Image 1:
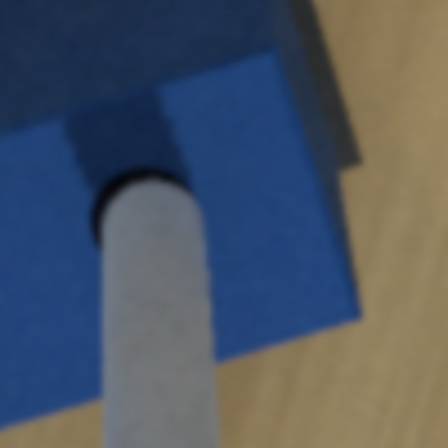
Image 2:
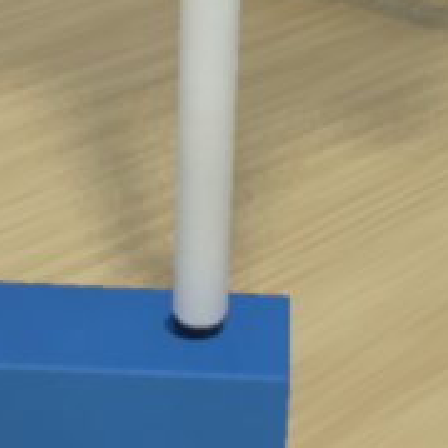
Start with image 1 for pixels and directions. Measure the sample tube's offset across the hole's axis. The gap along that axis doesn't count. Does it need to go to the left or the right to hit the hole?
left
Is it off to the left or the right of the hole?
right
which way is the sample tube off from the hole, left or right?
right
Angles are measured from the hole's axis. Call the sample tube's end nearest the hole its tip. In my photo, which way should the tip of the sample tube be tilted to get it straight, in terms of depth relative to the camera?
Away from the camera
